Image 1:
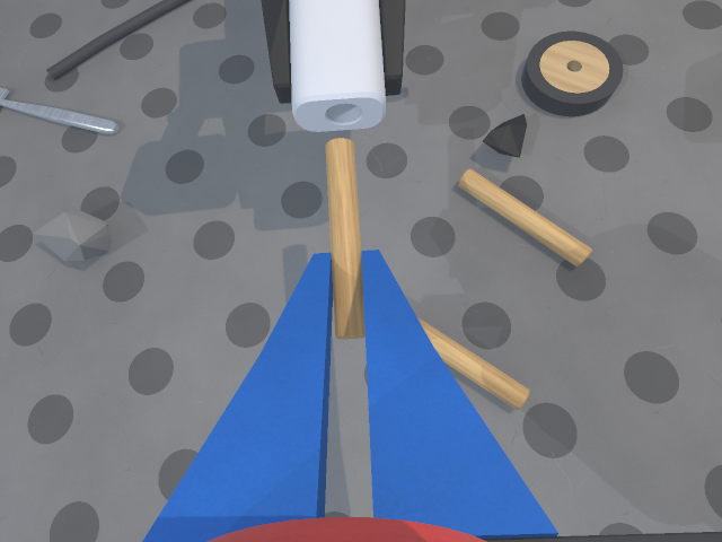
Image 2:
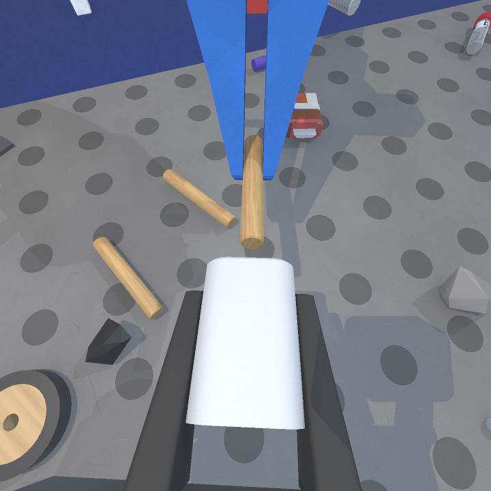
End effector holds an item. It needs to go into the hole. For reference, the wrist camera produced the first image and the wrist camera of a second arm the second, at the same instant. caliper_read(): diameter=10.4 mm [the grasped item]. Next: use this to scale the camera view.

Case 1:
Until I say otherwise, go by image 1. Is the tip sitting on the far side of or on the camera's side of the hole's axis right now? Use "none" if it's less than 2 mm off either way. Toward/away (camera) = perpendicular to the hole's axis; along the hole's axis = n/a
none
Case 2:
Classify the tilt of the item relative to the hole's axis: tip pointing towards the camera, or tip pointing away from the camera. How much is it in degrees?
0 degrees
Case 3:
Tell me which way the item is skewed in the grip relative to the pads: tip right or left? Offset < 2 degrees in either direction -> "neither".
neither
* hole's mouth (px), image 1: (344, 114)
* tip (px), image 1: (339, 144)
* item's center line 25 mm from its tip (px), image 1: (343, 210)
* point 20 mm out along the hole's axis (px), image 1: (346, 166)
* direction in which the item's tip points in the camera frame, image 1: [-0.06, -0.98, 0.19]
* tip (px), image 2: (251, 243)
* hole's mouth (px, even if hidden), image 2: (245, 269)
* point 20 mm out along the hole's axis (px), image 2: (247, 229)
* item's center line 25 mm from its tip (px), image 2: (252, 199)
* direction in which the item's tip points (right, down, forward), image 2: [-0.03, 0.85, -0.53]
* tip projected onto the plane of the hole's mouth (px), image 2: (251, 268)
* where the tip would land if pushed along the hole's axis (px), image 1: (338, 113)
